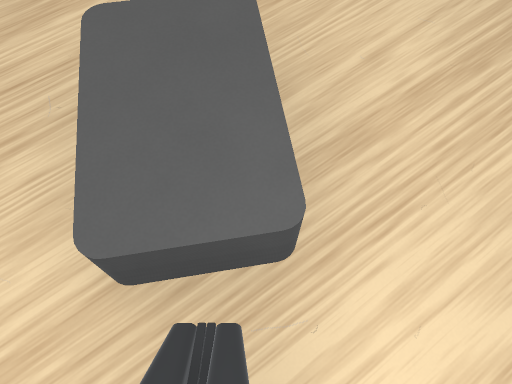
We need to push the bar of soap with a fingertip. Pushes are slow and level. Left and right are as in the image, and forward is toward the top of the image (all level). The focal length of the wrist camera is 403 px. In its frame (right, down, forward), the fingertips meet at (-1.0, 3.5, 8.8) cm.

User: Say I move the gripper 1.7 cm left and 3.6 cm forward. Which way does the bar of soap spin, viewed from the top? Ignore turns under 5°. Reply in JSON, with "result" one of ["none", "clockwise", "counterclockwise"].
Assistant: {"result": "clockwise"}

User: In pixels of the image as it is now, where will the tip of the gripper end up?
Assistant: (150, 200)

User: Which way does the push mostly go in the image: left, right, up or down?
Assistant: up
